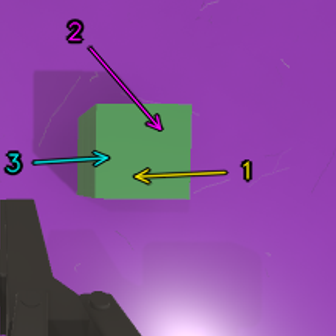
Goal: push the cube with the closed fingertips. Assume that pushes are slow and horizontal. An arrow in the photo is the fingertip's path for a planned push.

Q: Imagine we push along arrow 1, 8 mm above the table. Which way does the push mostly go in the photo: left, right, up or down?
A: left

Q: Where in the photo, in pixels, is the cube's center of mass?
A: [128, 154]

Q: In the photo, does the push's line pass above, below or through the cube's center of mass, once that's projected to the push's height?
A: Below it

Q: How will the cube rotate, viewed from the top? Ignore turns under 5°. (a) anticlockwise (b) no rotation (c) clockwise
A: c
